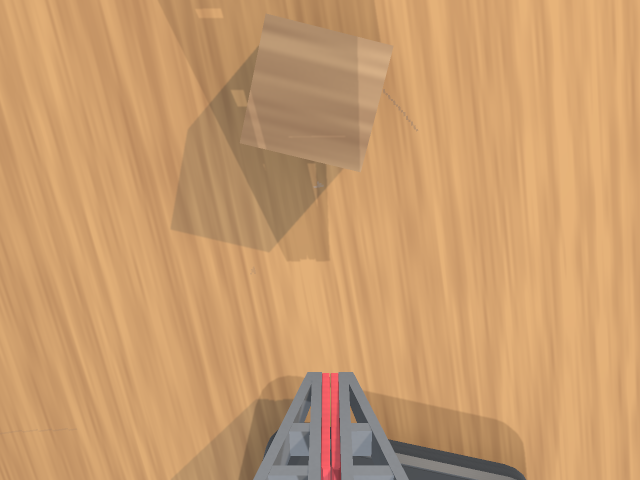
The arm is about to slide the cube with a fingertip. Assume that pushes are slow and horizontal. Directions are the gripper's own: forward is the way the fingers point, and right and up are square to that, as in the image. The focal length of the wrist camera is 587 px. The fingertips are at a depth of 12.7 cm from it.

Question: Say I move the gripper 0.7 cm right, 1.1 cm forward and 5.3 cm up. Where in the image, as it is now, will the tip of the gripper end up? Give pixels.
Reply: [365, 124]

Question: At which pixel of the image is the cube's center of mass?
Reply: [316, 93]

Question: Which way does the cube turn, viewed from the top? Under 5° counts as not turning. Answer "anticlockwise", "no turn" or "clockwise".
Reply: anticlockwise
